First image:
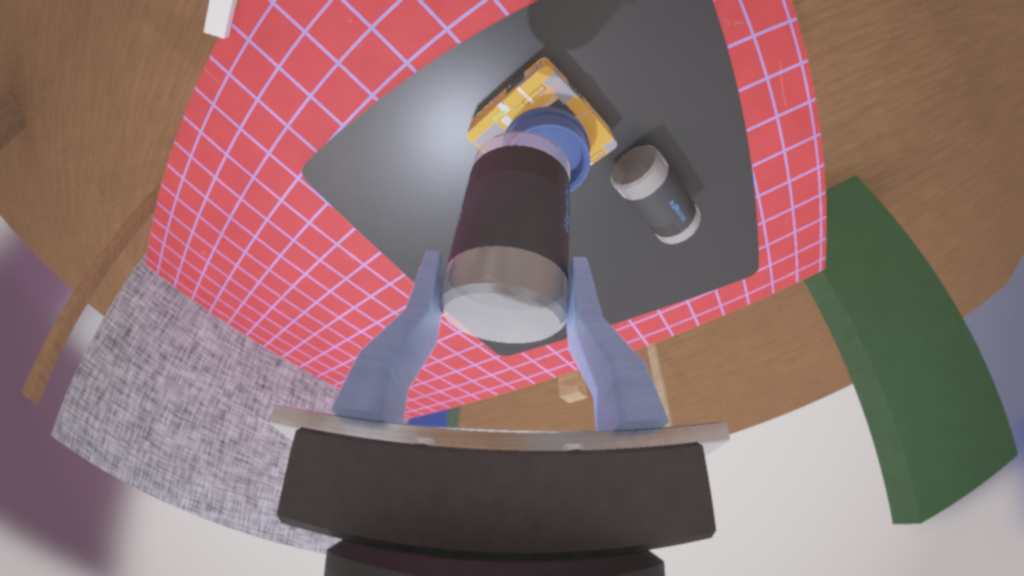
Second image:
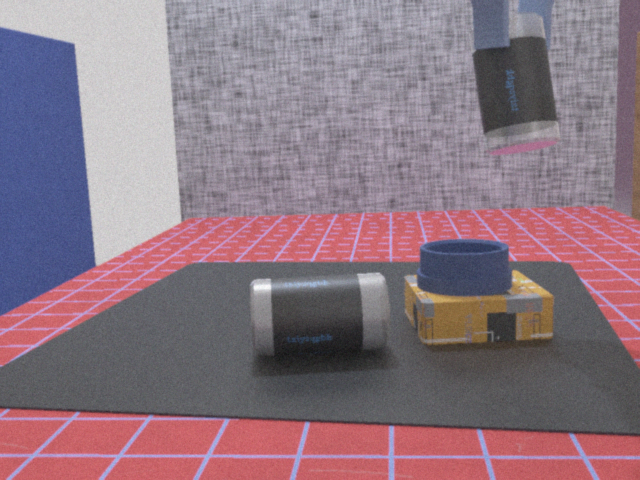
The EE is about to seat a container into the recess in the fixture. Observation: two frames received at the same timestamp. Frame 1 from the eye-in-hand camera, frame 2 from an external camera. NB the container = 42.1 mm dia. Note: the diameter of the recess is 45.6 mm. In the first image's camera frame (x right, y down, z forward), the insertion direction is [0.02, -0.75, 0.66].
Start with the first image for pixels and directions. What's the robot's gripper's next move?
Swing the container's tail end 6.4° to the right and 11.2° toward the viewer, pivoting on its leading end. Shift the container 13.4 mm to the right and 31.6 mm away from the viewer. Then slide it straight in.
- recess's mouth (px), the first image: [548, 163]
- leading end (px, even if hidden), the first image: [521, 167]
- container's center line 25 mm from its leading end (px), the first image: [516, 208]
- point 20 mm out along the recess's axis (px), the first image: [550, 180]
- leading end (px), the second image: [522, 148]
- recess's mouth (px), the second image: [463, 245]
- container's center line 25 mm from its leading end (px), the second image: [516, 105]
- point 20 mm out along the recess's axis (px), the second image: [463, 213]
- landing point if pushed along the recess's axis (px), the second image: [522, 245]
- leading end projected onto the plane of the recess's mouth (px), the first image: [521, 118]
